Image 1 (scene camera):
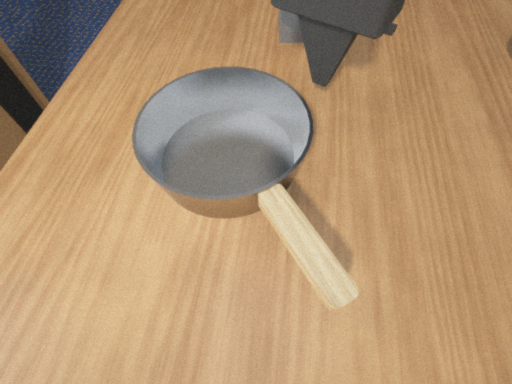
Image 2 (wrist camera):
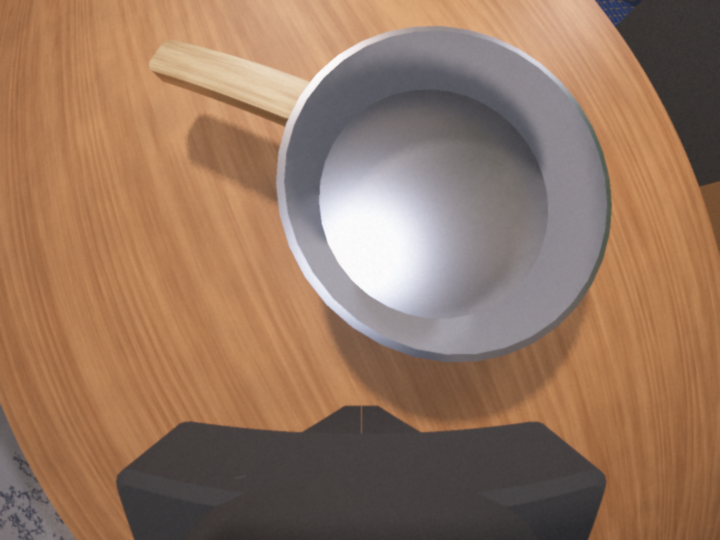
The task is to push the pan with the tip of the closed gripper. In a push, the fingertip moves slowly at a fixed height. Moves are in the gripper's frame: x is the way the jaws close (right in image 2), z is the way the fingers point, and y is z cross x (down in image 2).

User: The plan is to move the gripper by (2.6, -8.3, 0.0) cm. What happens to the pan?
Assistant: It slides along with almost no turn.

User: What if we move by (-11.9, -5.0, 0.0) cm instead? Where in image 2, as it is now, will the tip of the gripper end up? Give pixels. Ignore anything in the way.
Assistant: (131, 303)

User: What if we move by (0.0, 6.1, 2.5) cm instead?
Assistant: (361, 489)
